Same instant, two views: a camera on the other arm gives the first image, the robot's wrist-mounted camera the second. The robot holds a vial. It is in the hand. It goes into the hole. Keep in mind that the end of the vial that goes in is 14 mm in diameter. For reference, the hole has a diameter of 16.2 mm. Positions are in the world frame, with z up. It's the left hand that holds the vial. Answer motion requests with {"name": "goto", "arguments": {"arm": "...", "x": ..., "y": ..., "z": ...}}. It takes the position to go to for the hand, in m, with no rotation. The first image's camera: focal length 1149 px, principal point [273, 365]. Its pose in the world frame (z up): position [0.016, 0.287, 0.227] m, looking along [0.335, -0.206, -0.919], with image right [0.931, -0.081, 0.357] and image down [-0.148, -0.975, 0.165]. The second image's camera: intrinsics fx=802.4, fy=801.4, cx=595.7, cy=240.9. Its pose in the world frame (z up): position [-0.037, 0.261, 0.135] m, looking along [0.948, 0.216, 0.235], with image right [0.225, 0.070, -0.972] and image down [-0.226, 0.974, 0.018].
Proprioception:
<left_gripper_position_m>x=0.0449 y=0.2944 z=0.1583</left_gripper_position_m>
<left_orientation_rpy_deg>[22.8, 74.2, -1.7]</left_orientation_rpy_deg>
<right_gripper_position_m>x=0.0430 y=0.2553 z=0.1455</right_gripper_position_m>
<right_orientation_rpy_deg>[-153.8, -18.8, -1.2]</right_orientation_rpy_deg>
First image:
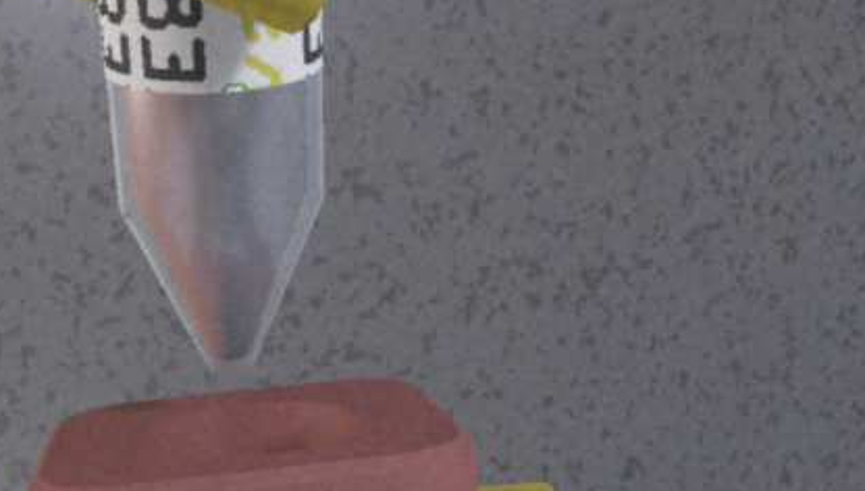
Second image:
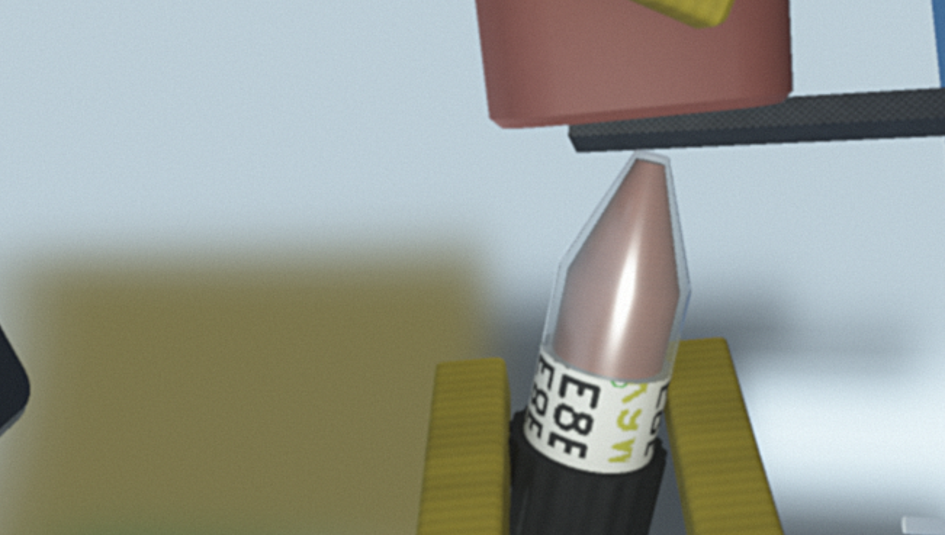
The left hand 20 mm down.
{"name": "goto", "arguments": {"arm": "left", "x": 0.0449, "y": 0.2944, "z": 0.1383}}
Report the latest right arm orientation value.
[-153.8, -18.8, -1.2]
